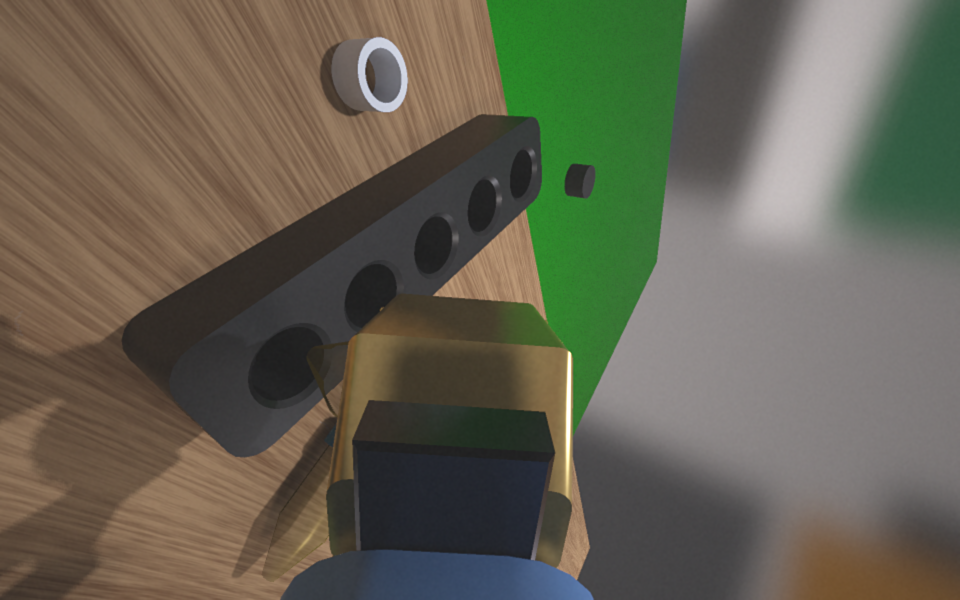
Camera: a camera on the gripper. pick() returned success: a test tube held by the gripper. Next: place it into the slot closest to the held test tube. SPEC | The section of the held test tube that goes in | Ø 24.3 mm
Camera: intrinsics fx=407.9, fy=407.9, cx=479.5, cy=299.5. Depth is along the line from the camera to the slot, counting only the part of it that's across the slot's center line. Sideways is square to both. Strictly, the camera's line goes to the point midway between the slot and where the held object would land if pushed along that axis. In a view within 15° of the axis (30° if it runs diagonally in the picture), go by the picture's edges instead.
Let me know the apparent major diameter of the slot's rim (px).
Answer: 84 px
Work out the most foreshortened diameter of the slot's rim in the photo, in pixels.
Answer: 60 px
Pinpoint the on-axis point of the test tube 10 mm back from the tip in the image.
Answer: [335, 365]
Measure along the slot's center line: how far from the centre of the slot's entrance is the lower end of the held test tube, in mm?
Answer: 9.8 mm
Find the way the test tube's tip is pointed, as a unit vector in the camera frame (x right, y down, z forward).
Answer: [-0.82, -0.24, 0.52]
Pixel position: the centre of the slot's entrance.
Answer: [294, 366]
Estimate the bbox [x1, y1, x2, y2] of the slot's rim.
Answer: [255, 328, 327, 403]
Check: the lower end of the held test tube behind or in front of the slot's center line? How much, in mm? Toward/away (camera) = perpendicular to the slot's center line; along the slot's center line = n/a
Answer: In front, 4.2 mm
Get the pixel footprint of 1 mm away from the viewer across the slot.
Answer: 2.4
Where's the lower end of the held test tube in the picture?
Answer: [315, 355]
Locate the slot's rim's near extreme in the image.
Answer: [264, 350]
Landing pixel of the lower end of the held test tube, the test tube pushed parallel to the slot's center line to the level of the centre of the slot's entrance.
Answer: [296, 344]
